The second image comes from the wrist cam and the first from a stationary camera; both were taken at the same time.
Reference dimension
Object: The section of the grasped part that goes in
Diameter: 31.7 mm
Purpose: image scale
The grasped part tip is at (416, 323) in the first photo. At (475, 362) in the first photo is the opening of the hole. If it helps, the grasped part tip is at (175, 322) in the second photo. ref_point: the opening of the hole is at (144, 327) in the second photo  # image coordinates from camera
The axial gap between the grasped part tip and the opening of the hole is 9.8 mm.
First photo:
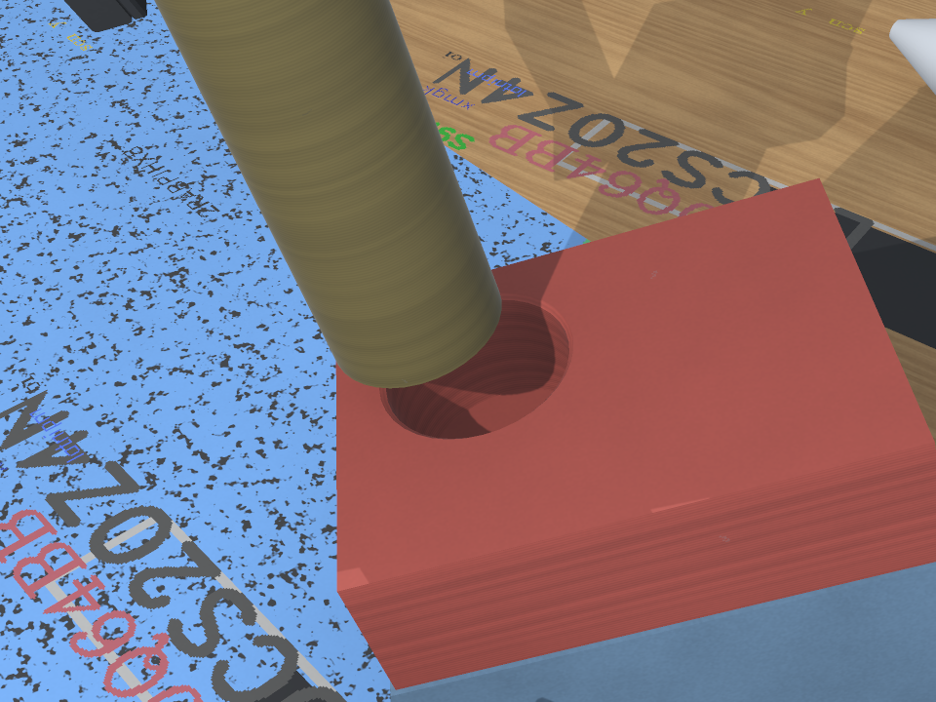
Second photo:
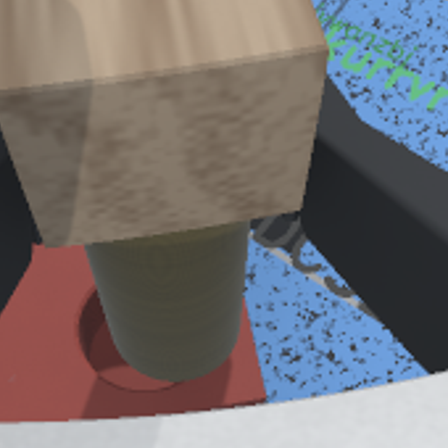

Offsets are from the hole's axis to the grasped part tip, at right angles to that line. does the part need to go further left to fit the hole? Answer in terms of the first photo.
no
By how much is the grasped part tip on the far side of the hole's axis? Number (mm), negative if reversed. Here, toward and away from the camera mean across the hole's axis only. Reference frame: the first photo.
+5
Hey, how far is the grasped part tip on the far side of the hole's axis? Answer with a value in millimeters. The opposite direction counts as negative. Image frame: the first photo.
+5
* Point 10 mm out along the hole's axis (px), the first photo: (458, 323)
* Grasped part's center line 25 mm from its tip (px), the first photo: (370, 217)
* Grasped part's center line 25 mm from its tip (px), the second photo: (171, 284)
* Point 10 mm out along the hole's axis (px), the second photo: (142, 314)
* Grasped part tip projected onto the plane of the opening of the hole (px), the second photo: (176, 334)
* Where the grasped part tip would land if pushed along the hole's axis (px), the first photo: (433, 361)
